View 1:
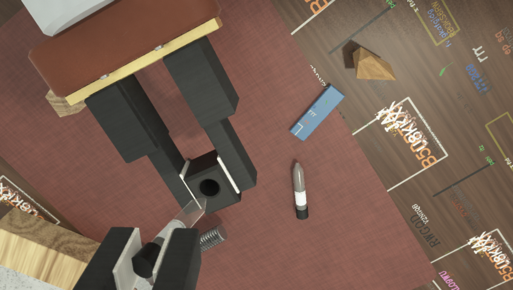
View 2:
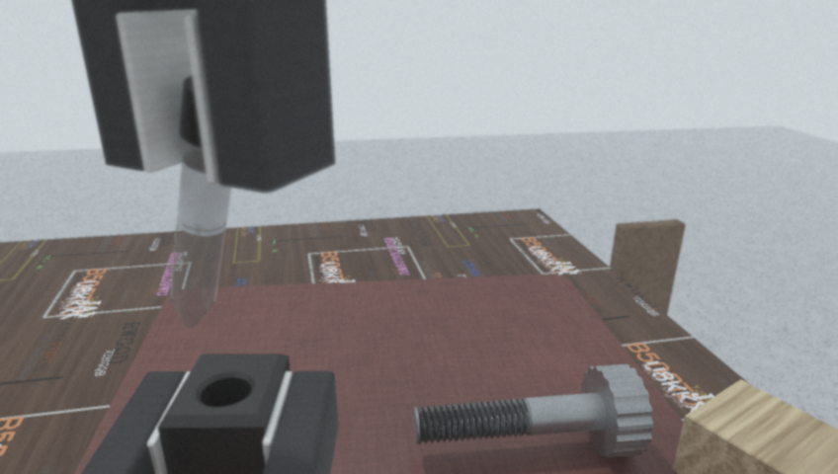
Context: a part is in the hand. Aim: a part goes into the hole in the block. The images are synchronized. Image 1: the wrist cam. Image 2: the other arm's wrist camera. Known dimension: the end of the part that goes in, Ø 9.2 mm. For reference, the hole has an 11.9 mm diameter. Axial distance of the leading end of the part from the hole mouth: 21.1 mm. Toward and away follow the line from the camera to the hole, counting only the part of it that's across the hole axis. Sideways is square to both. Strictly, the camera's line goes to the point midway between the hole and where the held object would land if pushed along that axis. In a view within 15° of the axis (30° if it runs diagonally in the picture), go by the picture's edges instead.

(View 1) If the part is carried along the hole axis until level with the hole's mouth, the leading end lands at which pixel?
[210, 179]

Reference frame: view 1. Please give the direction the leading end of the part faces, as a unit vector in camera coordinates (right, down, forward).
[0.34, -0.37, 0.86]

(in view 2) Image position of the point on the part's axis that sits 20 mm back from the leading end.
[198, 251]

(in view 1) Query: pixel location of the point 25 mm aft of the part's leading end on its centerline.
[180, 225]

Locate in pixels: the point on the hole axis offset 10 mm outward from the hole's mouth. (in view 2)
[220, 353]

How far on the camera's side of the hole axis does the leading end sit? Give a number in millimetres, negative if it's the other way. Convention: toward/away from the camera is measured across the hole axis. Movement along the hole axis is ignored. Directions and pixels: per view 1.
6

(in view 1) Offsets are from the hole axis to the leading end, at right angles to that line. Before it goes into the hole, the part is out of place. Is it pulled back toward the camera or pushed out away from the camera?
Pulled back

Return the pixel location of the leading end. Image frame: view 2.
[190, 324]

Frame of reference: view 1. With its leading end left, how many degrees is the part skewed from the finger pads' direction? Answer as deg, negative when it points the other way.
-18.6

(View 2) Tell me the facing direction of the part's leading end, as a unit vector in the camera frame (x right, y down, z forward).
[-0.28, 0.81, 0.51]

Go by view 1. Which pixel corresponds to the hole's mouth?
[209, 188]

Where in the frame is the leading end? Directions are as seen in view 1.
[204, 199]

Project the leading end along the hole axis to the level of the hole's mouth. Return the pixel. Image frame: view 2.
[203, 402]

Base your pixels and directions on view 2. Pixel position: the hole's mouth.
[225, 388]
